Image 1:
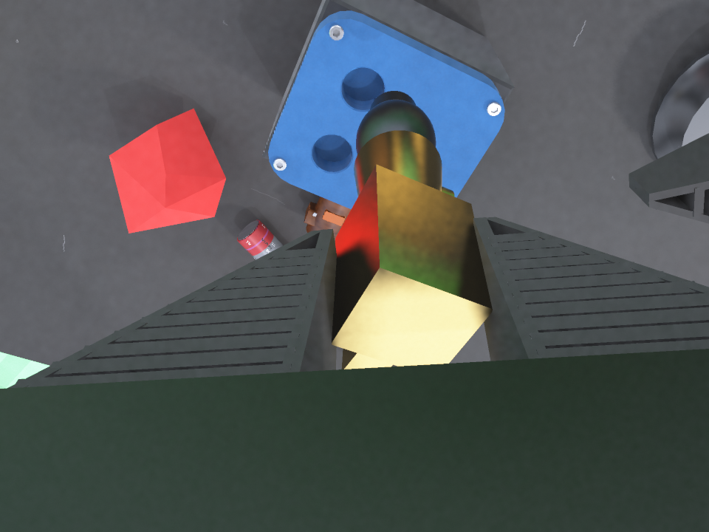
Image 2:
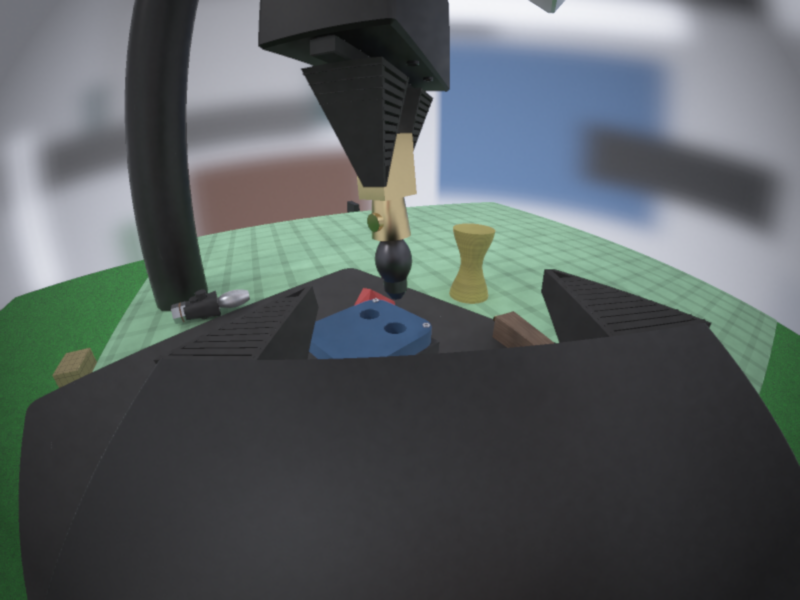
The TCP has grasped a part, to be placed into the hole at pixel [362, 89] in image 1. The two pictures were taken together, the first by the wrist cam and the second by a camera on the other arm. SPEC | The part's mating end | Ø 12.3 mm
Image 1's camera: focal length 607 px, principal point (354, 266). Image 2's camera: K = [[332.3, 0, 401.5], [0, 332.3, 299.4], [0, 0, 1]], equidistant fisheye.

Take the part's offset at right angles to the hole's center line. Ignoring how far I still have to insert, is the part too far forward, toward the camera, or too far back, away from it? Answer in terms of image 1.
It's too far forward.

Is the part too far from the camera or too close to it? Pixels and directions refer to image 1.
Too close to the camera, by 4 mm.

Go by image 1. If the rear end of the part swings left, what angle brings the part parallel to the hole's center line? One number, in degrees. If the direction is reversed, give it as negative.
1

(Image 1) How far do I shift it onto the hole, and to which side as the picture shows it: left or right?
8 mm to the left

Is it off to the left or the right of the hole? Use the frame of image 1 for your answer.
right

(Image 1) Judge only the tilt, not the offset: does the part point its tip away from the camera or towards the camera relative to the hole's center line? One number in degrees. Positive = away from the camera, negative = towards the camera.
-4

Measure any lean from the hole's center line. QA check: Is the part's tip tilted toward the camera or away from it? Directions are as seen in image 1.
The tip is tilted 4° toward the camera.
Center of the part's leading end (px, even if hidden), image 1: (392, 105)
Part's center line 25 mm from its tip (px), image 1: (396, 151)
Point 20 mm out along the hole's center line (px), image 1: (361, 114)
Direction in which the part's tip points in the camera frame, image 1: [0.02, -0.64, 0.77]
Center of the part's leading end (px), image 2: (396, 297)
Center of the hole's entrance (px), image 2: (395, 327)
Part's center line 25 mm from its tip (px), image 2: (392, 252)
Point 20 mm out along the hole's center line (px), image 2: (394, 297)
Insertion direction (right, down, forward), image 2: [0.00, 0.89, 0.45]
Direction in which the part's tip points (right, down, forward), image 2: [0.07, 0.90, 0.44]
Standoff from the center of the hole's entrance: 24 mm
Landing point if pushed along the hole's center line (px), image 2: (397, 336)
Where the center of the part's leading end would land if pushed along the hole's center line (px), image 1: (390, 75)
